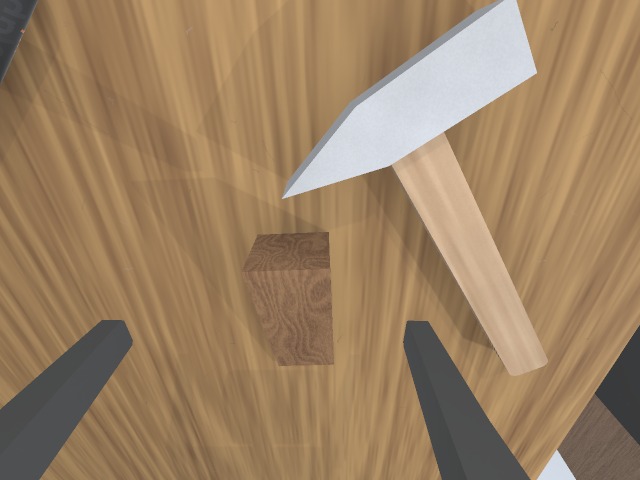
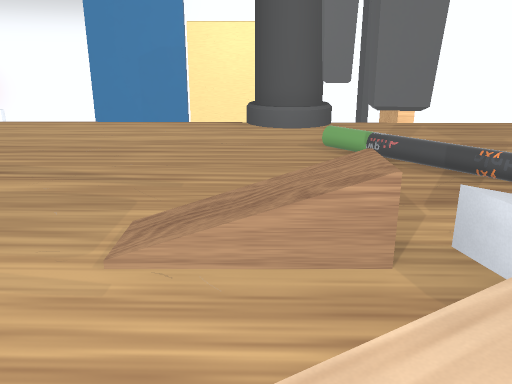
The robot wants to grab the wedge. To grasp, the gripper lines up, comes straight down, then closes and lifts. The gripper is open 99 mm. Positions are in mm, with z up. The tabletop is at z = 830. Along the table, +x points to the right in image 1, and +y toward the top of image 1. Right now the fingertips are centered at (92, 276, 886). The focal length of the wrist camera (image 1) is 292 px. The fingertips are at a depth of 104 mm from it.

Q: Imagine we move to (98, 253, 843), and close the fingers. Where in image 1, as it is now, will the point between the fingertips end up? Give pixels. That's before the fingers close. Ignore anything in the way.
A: (295, 301)

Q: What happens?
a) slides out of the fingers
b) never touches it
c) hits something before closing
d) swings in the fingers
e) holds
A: e
